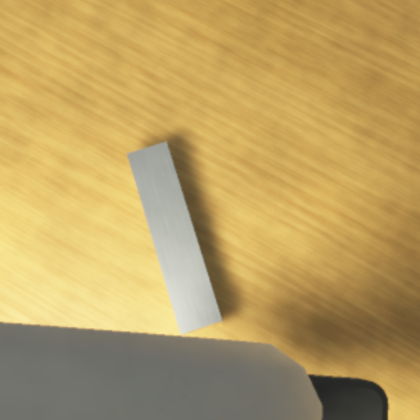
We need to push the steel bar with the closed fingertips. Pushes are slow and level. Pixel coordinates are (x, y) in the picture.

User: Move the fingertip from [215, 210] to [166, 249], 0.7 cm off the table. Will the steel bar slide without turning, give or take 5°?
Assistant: Yes.

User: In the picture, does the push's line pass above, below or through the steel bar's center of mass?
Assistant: Through it

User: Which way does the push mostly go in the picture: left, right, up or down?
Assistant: left
